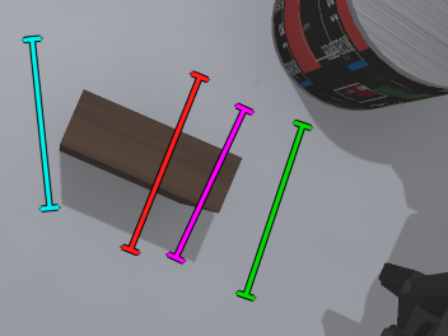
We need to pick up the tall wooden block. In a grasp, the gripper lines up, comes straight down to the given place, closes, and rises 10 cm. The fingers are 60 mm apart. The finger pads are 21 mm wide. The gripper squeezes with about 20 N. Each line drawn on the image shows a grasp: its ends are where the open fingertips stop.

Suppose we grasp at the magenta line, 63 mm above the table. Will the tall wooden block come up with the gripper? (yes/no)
yes
